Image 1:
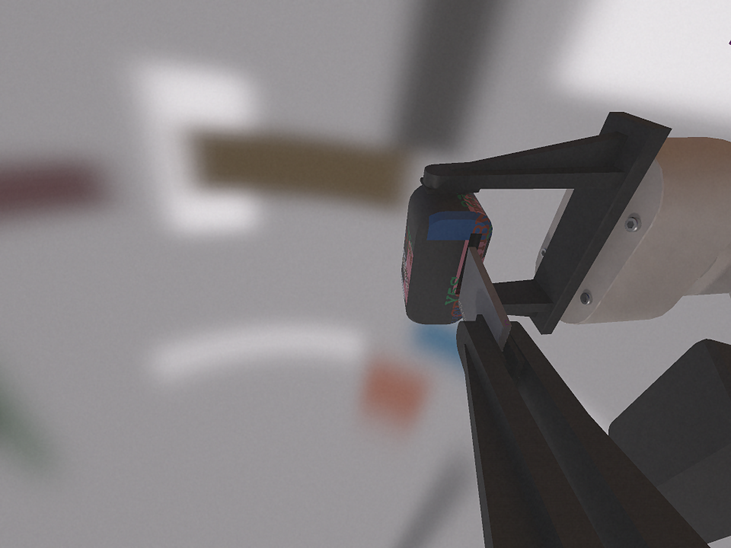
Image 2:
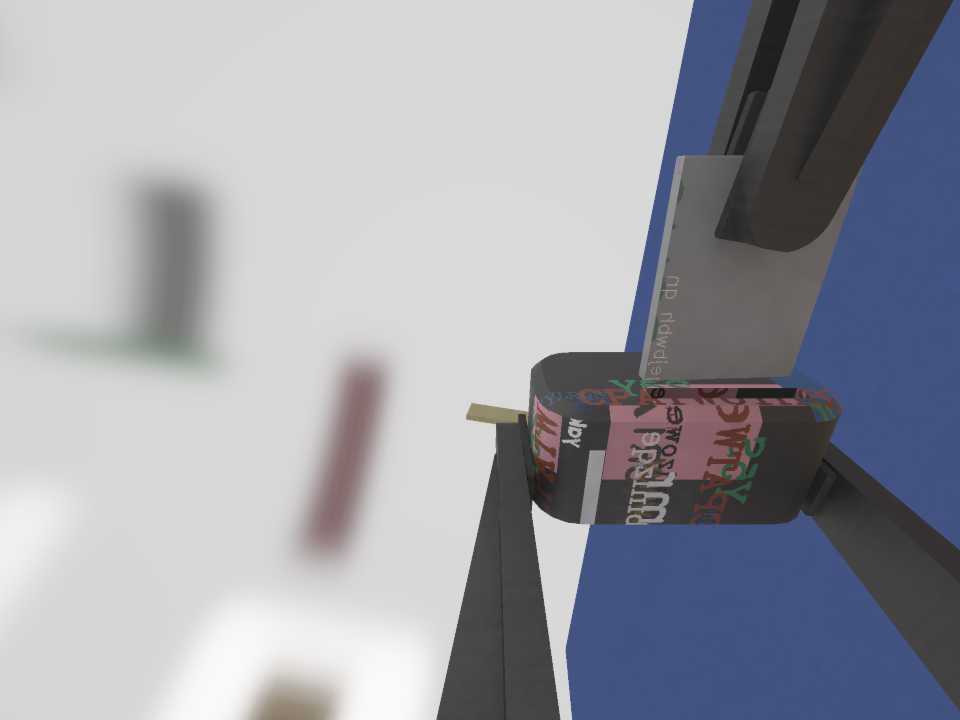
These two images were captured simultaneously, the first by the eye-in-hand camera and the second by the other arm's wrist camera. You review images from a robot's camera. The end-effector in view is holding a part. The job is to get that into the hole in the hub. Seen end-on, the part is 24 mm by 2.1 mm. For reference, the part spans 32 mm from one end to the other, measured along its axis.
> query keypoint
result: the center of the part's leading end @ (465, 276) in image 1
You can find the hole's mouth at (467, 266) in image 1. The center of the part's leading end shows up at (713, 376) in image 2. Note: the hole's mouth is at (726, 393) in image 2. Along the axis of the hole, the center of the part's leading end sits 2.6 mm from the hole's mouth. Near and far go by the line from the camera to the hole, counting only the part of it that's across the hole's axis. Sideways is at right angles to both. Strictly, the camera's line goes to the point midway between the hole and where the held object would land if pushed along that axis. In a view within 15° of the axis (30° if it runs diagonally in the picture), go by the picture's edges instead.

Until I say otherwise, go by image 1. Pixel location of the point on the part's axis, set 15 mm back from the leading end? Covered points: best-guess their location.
(478, 309)
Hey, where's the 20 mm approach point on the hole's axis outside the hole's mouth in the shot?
(485, 310)
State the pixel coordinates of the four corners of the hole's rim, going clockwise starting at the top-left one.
(470, 233), (482, 233), (464, 294), (454, 294)
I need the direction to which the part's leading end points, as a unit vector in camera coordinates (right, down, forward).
[0.00, -0.64, 0.77]
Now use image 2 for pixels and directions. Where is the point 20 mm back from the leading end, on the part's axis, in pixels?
(746, 250)
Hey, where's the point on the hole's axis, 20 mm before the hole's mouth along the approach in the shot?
(761, 270)
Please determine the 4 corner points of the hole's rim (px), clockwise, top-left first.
(644, 387), (797, 387), (812, 398), (652, 398)
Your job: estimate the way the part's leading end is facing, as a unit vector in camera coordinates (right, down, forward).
[0.00, 0.91, 0.42]
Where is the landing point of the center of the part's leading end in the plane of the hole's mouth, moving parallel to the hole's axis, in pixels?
(710, 391)
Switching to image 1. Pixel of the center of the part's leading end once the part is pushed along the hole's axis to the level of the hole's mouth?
(464, 271)
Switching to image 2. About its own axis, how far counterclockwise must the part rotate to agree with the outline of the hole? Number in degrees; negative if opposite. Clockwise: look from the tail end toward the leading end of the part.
-3.6
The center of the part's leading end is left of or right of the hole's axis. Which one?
left
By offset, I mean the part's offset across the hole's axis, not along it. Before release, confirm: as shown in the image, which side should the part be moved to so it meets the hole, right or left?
Right
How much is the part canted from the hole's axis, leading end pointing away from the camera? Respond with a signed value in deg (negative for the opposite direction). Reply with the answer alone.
-0.4
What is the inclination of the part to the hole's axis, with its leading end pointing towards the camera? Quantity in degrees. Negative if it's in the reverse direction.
+0.4
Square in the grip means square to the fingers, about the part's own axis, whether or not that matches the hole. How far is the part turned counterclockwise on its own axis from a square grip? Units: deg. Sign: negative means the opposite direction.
+3.6
